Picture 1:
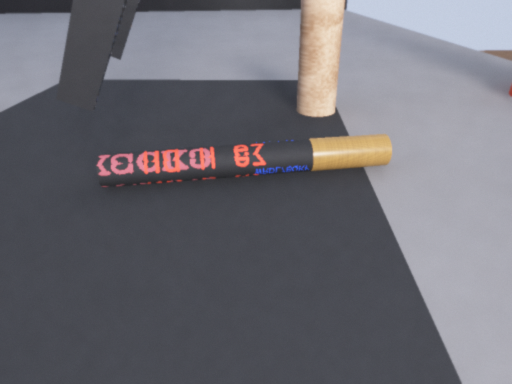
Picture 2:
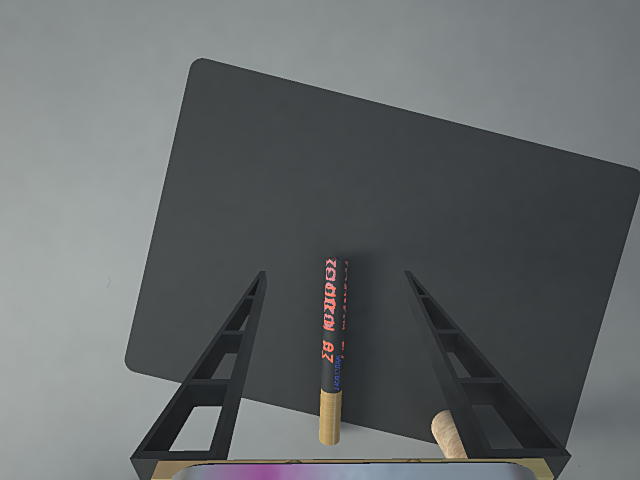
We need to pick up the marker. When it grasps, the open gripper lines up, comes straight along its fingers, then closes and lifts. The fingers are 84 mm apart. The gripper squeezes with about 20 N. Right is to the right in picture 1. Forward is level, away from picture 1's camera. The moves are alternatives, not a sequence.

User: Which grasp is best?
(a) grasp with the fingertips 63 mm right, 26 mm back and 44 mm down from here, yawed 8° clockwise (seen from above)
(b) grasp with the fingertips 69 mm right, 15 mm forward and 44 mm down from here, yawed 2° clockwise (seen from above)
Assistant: (b)
